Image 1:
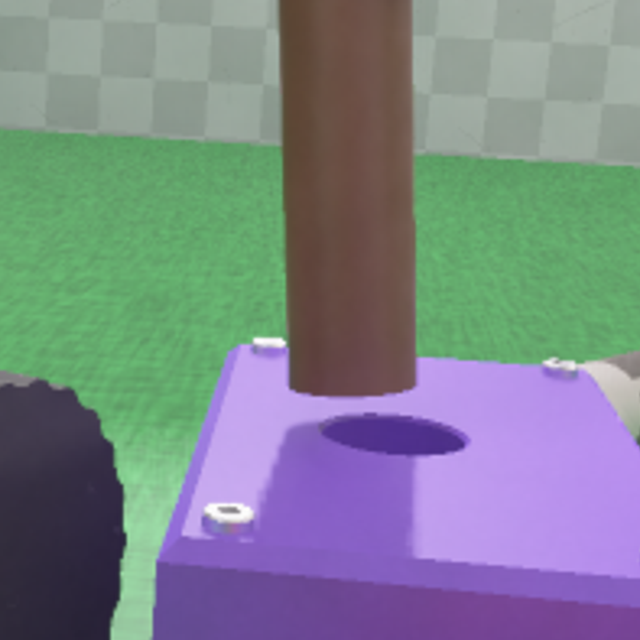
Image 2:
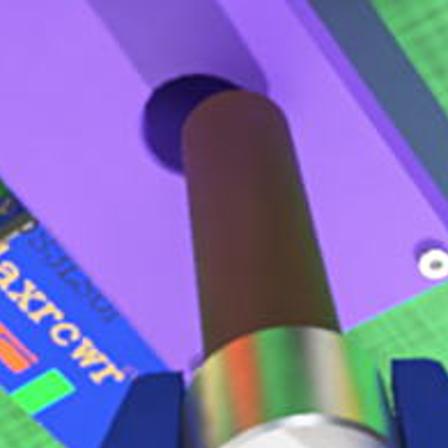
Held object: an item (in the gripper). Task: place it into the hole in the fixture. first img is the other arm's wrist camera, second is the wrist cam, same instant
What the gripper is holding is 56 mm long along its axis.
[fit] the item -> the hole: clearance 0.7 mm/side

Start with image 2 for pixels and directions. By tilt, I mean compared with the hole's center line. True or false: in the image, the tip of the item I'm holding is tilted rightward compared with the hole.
False
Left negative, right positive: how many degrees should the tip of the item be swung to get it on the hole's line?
7°
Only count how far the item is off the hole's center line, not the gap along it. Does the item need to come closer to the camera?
No.
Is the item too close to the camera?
Yes.
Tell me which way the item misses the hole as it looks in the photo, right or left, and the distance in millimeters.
Right, 4.7 millimeters
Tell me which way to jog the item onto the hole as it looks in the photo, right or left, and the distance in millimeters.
Left, 4.7 millimeters
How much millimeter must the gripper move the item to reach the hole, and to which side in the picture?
4.7 mm to the left
